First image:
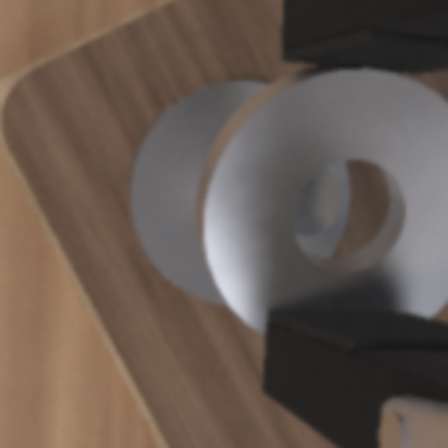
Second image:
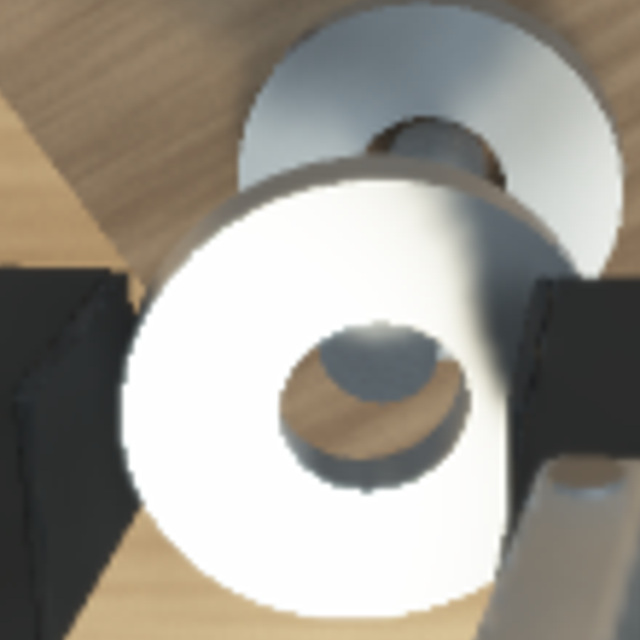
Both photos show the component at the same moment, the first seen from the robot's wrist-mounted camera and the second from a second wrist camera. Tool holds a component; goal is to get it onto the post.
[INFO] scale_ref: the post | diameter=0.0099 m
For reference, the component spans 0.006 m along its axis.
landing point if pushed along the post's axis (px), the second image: (381, 332)
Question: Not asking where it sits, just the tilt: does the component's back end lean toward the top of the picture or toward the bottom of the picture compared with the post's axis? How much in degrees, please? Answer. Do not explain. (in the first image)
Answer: down, 14.5°
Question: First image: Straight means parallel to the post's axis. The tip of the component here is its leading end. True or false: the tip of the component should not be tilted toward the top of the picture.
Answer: True
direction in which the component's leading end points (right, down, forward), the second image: [-0.22, -0.39, 0.89]
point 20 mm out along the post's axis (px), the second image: (339, 471)
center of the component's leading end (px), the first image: (336, 204)
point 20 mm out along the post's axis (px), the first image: (357, 204)
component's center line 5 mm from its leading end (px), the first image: (348, 215)
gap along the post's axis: 7.7 mm
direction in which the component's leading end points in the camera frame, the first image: [-0.24, -0.27, 0.93]
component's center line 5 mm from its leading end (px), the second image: (374, 404)
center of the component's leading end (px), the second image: (367, 375)
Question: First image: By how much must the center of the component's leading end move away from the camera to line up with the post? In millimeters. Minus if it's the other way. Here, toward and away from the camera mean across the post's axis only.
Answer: -1.6
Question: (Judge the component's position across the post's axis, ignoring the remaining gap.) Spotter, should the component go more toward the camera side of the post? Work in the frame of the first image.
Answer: Yes
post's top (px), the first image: (306, 199)
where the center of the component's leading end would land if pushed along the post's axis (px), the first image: (317, 202)
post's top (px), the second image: (378, 349)
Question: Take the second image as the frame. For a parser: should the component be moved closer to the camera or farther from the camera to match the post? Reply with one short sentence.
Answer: It should be moved farther from the camera.
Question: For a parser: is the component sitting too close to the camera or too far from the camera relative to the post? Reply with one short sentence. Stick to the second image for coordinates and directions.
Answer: It is too close to the camera.
